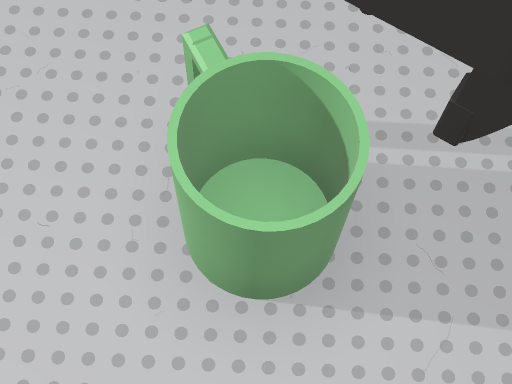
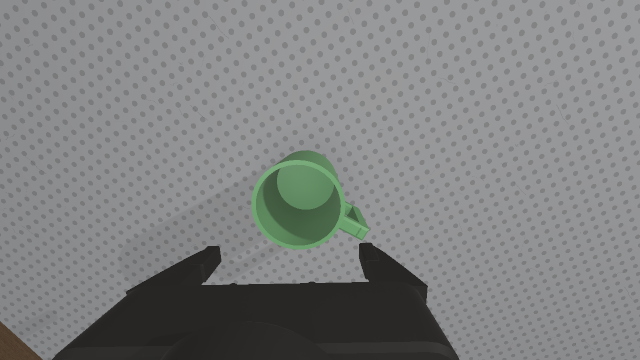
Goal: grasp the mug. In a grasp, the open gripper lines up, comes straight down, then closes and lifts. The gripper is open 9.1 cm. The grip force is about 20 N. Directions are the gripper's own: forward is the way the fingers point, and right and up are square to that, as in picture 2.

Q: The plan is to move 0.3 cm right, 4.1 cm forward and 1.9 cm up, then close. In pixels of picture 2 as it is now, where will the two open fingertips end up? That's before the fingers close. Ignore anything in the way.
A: (243, 206) and (354, 203)

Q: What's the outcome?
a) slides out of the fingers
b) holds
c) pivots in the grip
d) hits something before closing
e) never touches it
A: b

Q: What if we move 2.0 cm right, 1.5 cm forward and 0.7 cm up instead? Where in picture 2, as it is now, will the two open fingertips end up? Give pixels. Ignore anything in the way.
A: (257, 232) and (384, 230)

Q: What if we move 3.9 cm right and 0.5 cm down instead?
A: (280, 259) and (418, 256)

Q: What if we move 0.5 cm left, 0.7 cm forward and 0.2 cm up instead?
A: (218, 245) and (349, 242)

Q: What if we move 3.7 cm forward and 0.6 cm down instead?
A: (241, 235) and (351, 233)
